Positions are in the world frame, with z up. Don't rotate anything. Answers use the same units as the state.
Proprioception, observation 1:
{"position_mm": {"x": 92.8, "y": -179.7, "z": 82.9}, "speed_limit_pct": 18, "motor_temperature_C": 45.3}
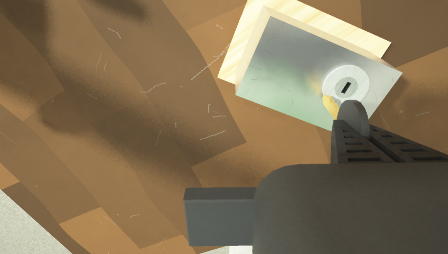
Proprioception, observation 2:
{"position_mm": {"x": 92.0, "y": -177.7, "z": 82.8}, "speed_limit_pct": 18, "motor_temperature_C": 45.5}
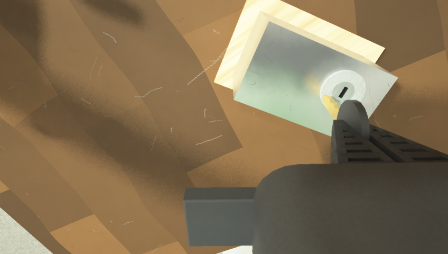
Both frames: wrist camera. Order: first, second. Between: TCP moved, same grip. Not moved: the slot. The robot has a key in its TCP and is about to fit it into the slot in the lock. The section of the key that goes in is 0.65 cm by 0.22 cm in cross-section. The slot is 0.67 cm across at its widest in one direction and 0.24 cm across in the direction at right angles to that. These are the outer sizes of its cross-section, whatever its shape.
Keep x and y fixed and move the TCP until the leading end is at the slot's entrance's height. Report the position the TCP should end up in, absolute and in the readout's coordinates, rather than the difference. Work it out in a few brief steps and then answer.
Now at {"x": 92.0, "y": -177.7, "z": 82.8}
Move by {"x": 0.0, "y": 0.0, "z": -0.1}
x: 92.0 + 0.0 = 92.0
y: -177.7 + 0.0 = -177.7
z: 82.8 - 0.1 = 82.7
Answer: {"x": 92.0, "y": -177.7, "z": 82.7}
